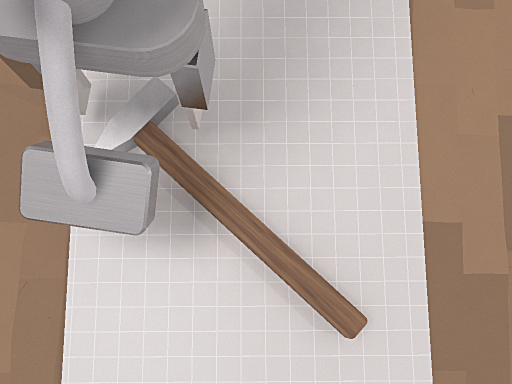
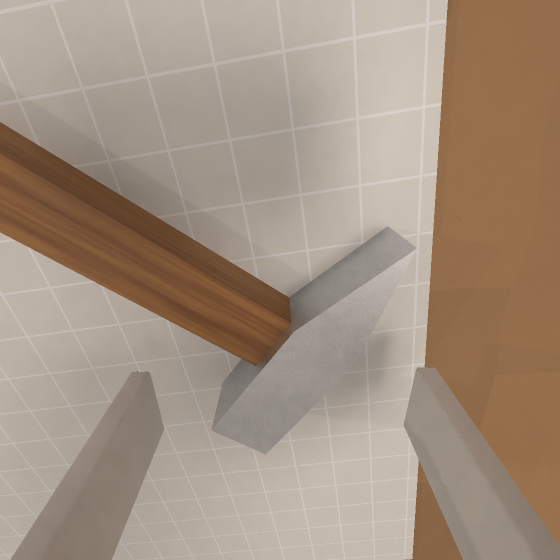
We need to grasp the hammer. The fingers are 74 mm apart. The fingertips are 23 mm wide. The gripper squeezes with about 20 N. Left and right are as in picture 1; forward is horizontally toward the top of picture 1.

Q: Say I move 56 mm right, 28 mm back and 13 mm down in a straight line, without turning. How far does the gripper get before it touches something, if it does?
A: About 18 mm
